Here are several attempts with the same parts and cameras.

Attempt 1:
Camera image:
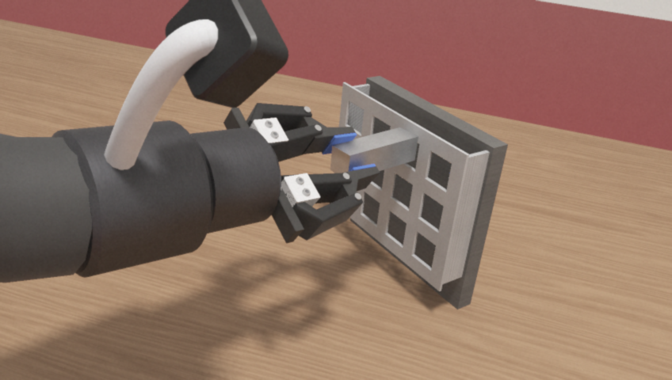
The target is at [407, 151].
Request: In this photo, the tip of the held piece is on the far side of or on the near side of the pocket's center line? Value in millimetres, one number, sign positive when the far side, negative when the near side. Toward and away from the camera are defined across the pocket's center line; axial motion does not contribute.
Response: -3.7

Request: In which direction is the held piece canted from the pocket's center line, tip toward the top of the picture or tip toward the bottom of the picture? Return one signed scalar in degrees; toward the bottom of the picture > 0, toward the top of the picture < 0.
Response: -2

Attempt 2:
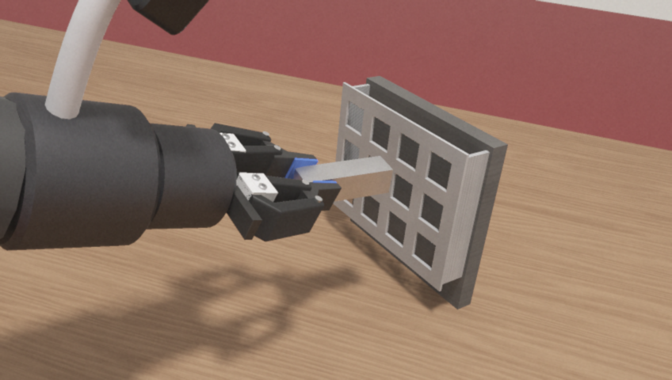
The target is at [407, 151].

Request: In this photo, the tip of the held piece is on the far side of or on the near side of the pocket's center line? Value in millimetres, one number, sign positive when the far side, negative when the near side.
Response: -9.6

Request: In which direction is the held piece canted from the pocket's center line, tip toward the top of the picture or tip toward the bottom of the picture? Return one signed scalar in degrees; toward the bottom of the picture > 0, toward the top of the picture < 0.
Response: 5

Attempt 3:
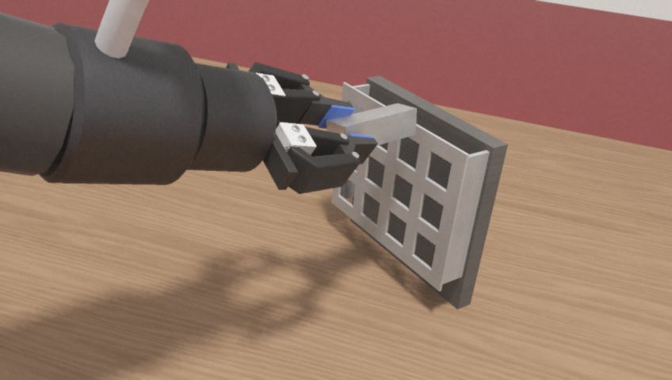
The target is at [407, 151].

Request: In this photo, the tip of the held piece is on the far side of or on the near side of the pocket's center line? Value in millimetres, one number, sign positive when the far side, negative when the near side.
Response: -16.0

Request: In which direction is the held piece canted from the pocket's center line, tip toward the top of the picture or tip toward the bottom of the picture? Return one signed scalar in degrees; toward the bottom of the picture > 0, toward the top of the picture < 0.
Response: -3

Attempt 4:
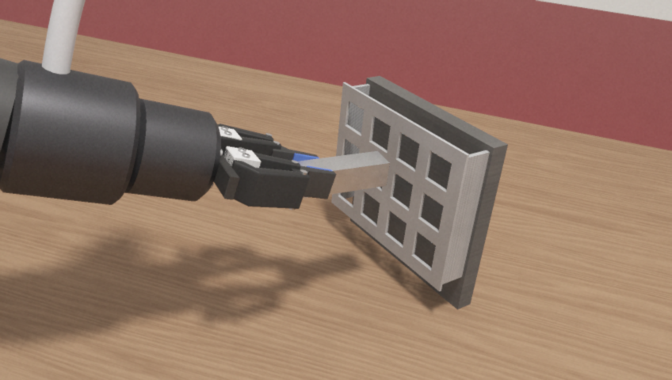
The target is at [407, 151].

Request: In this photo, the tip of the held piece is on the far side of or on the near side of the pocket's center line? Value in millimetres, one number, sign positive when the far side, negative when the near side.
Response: 6.1

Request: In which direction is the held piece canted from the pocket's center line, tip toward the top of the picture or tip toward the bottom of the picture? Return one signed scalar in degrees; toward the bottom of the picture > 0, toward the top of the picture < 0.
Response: 5
